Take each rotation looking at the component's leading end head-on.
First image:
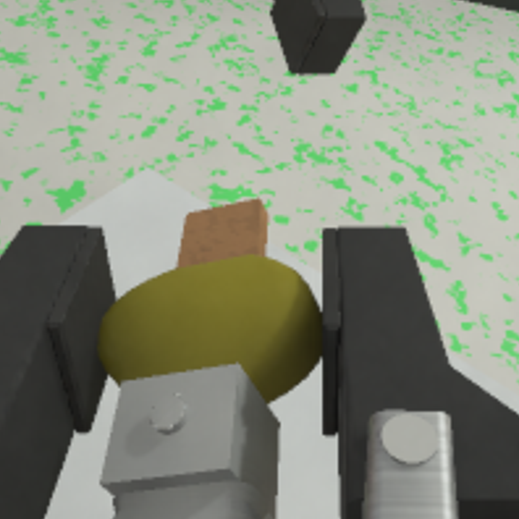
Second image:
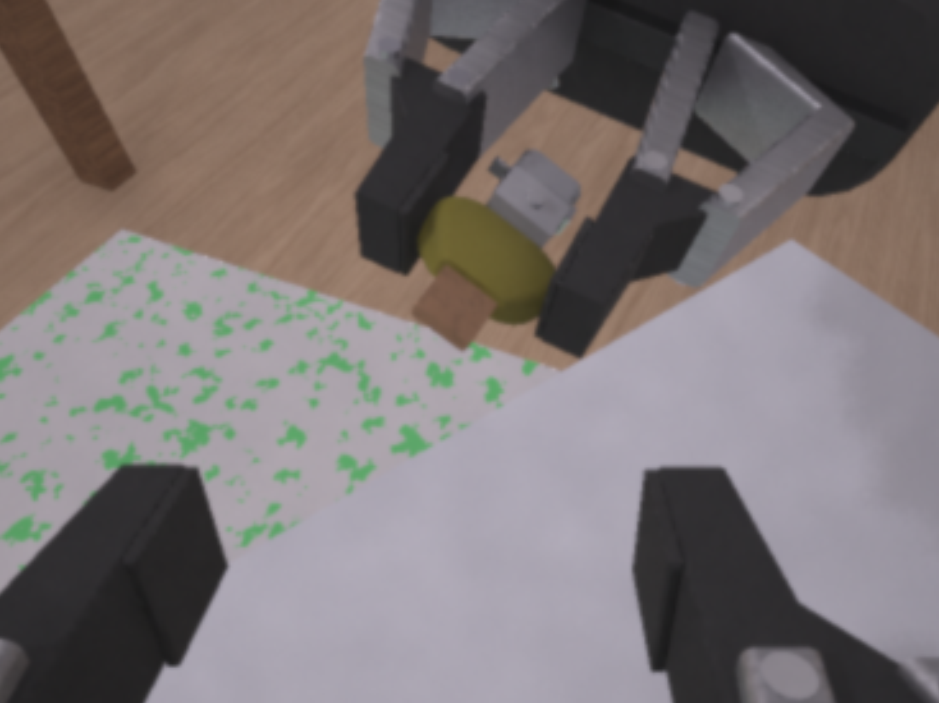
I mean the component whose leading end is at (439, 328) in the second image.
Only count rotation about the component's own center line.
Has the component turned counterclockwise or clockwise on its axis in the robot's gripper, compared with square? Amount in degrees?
clockwise, 16.9°
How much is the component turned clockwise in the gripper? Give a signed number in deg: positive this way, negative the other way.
16.9
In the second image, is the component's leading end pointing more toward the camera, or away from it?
toward
